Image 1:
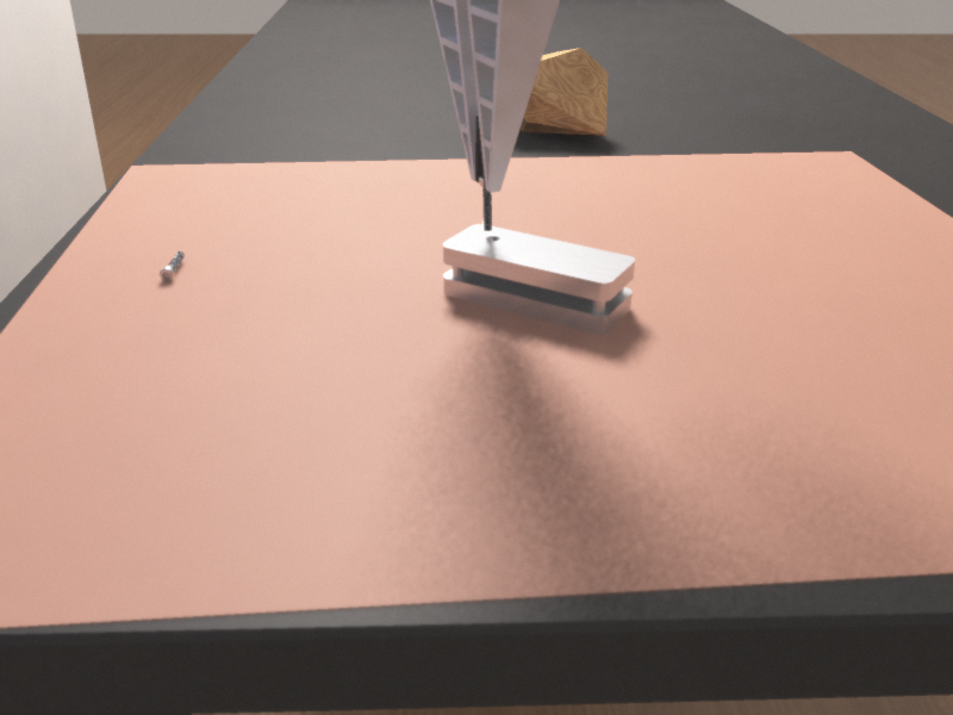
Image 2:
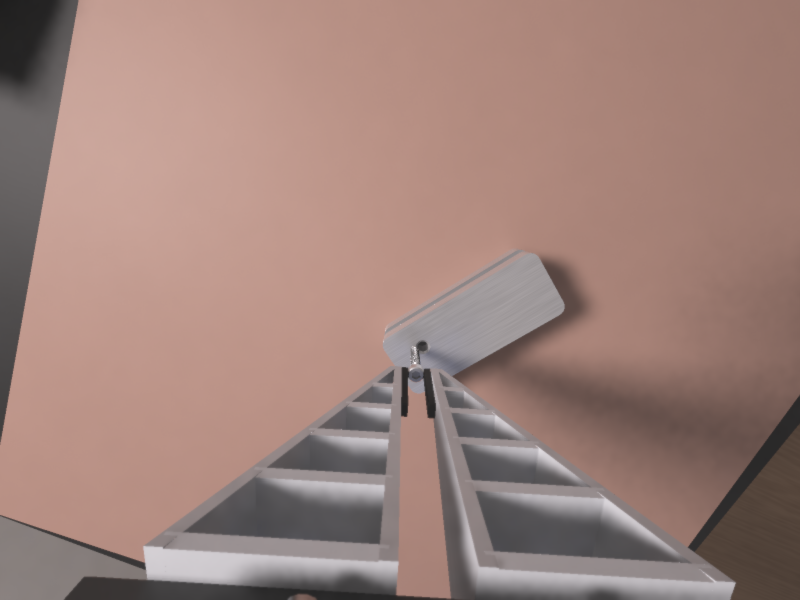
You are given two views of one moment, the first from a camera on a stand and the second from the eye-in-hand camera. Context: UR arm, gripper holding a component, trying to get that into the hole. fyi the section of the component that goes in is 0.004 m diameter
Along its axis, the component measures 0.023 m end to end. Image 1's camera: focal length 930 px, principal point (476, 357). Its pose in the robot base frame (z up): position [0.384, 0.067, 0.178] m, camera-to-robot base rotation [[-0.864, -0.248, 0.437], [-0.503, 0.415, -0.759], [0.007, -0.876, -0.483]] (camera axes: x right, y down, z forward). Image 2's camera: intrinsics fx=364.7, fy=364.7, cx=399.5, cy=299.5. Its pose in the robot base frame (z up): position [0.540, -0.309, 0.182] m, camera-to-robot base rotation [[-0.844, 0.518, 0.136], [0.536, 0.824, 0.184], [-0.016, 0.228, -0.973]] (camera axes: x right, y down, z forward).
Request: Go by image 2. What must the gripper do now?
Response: Shift the component 3.7 mm to the right. Then push it straight in.
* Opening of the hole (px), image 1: (493, 238)
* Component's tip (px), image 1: (487, 230)
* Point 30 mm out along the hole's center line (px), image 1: (494, 169)
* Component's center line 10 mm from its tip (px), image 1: (487, 208)
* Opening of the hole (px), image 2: (423, 347)
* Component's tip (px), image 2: (414, 350)
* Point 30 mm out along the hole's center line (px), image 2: (426, 376)
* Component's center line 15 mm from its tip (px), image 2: (415, 365)
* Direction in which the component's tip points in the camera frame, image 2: [0.02, -0.26, 0.97]
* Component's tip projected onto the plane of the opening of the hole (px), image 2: (414, 348)
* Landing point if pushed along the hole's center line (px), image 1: (487, 235)
